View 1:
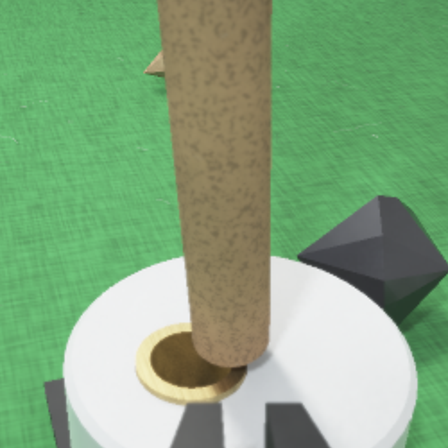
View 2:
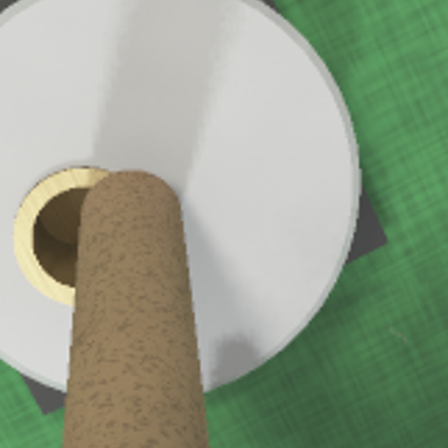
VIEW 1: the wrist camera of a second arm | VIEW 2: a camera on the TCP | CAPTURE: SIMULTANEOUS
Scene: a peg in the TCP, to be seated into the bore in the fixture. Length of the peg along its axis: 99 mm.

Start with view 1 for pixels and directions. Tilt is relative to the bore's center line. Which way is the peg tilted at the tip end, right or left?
Right
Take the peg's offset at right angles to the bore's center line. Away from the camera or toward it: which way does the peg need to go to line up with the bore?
toward
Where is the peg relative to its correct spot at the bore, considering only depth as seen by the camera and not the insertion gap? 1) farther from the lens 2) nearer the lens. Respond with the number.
1
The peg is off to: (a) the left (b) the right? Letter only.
b
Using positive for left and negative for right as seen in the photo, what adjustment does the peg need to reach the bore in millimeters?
+8.3 mm
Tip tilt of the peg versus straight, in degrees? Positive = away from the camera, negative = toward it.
+10.7°
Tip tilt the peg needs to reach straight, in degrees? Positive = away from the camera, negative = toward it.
-10.7°
